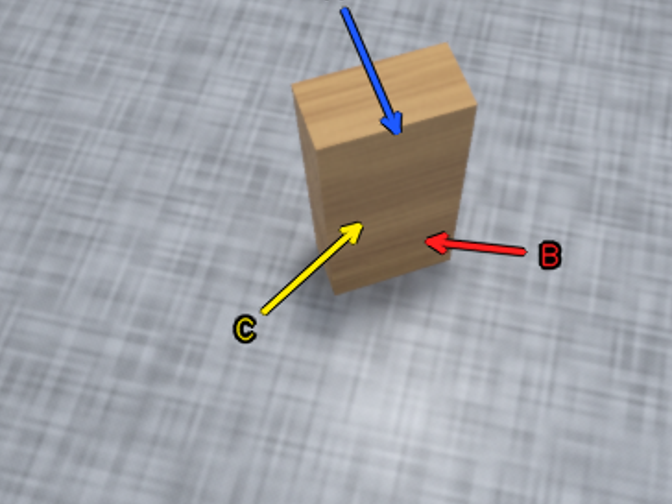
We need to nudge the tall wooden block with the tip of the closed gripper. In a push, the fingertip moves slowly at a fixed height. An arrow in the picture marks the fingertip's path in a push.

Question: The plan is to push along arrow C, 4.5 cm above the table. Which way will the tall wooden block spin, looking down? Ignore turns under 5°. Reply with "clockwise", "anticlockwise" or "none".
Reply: none
